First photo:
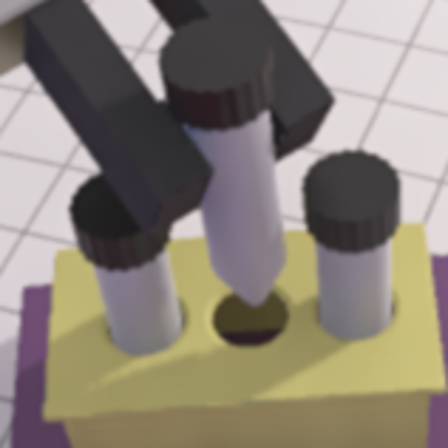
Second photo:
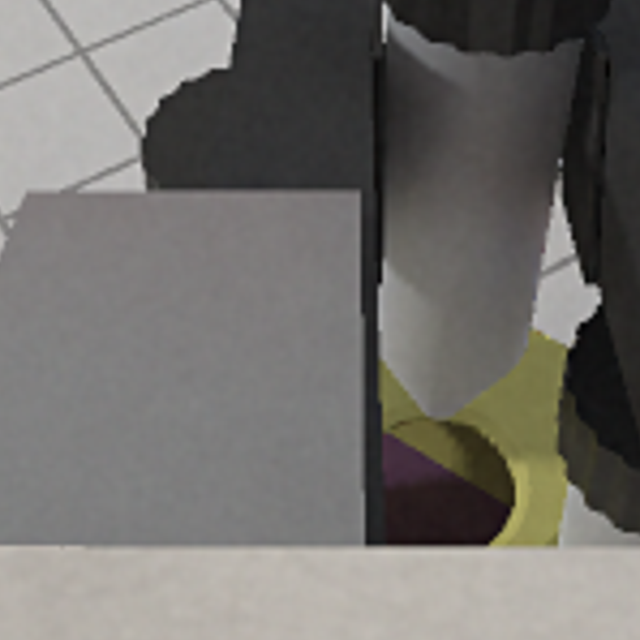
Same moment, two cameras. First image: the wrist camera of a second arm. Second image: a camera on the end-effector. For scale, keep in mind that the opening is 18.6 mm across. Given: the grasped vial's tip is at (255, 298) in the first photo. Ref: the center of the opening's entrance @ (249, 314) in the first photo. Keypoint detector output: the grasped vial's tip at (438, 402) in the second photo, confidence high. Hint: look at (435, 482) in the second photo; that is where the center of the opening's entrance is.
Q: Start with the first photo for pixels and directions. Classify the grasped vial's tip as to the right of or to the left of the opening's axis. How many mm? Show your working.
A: Tip at (255, 298), opening at (249, 314)
Gap along the axis ≈ 10.4 mm
Pushed straight in, it lands at (258, 324)
Its miss has a component of 7.7 px to the right
Scale that way ≈ 4.22 px/mm
Offset = 7.7 / 4.22 = 1.8 mm
Answer: 1.8 mm right

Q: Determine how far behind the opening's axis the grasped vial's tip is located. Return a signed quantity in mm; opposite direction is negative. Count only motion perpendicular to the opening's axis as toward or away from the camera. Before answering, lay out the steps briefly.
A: The first photo: tip at (255, 298), opening at (249, 314)
The second photo: tip at (438, 402), opening at (435, 482)
Let g be the gap along the axis, d the offset away from the first photo's camera, and s the offset to the right in the first photo
s ≈ 1.8 mm
In the first photo it looks 3.5 mm out along the axis: 0.61 g + 0.79 d = 3.5
In the second photo it looks 8.6 mm out along the axis: 0.5 g - 0.78 d + 0.37 s = 8.6
Solving: g = 10.3 mm, d = -3.5 mm
Answer: -3.5

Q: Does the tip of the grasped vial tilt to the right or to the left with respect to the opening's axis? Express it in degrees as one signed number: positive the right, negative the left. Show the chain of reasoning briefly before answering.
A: Tip at (255, 298)
50 mm back along its center line: (230, 151)
If it were straight, that would be at (236, 147)
The difference has a component of 6.4 px to the left
At about 4.97 px/mm, that's 6.4 / 4.97 = 1.3 mm
Its tail end leans asin(1.3 / 50) = 1° that way, so its tip points to the right
Answer: +1
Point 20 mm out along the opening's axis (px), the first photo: (242, 261)
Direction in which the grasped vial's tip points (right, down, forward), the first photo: [0.05, 0.43, 0.90]
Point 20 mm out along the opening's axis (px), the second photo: (441, 385)
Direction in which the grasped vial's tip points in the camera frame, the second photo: [-0.03, 0.71, 0.70]
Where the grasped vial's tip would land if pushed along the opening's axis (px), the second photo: (435, 451)

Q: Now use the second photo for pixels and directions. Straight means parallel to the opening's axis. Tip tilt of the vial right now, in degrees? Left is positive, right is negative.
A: +2°

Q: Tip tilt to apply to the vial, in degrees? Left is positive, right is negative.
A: -2°

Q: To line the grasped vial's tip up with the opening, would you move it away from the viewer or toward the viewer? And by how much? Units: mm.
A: 4.0 mm toward
